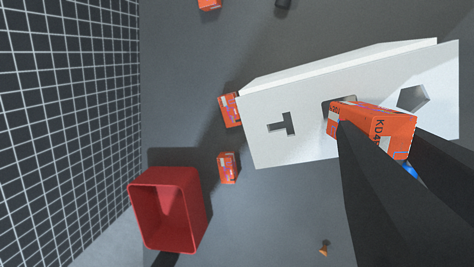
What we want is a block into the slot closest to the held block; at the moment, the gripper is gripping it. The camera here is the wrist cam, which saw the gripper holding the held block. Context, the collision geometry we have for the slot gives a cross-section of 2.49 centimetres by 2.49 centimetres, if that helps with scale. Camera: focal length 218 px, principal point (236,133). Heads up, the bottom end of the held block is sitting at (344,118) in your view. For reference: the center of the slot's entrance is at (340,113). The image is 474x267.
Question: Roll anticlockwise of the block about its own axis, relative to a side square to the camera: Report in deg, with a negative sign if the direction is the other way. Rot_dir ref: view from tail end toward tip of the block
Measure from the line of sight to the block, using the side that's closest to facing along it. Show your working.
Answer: Across its tip, its midline runs from (341,134) to (346,101)
Square to the camera, that would run from (335,132) to (352,102)
So it's rolled about 23° anticlockwise
So: 23
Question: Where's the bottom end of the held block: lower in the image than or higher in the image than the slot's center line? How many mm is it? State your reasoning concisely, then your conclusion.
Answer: Tip at (344,118), slot at (340,113)
Gap along the axis ≈ 10.8 mm
Pushed straight in, it lands at (340,114)
Its miss has a component of 0.3 px toward the bottom of the picture
Scale that way ≈ 1.29 px/mm
Offset = 0.3 / 1.29 = 0.2 mm
So: lower, 0.2 mm
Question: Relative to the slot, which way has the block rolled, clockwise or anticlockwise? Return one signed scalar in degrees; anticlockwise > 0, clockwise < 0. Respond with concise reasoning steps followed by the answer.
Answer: Across its tip, its midline runs from (341,134) to (346,101)
Matched to the slot, that would run from (346,133) to (341,102)
So it's rolled about 17° clockwise
So: -17
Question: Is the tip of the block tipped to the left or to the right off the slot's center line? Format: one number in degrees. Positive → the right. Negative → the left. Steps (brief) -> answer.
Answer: Tip at (344,118)
30 mm back along its center line: (371,130)
If it were straight, that would be at (355,132)
The difference has a component of 15.8 px to the right
At about 1.87 px/mm, that's 15.8 / 1.87 = 8.4 mm
Its tail end leans asin(8.4 / 30) = 16° that way, so its tip points to the left
So: -16
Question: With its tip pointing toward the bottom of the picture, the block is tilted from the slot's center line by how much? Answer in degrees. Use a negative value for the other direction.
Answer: 3
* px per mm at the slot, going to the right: 1.4
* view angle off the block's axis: 32°
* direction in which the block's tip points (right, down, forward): [-0.06, -0.30, 0.95]
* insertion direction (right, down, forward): [0.22, -0.34, 0.91]
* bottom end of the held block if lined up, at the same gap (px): (343,117)
